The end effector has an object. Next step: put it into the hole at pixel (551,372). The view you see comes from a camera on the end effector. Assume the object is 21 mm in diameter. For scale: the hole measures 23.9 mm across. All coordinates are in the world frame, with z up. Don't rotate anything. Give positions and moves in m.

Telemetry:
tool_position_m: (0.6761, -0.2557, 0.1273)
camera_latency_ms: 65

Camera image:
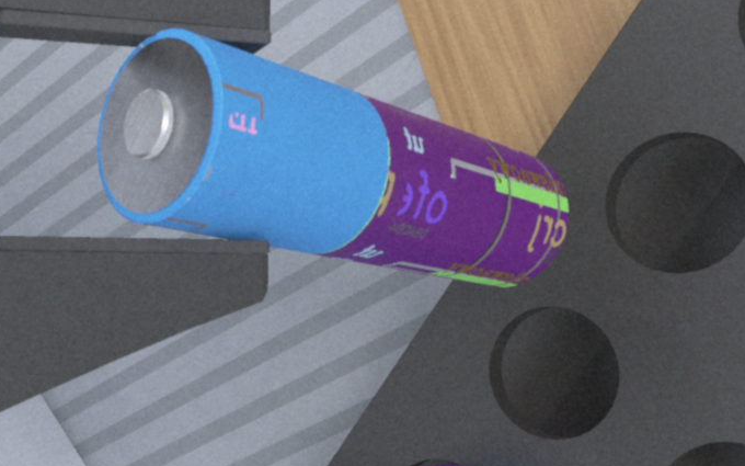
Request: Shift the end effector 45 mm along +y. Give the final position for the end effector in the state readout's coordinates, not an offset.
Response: (0.6761, -0.2107, 0.1273)

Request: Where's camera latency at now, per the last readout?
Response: 65 ms
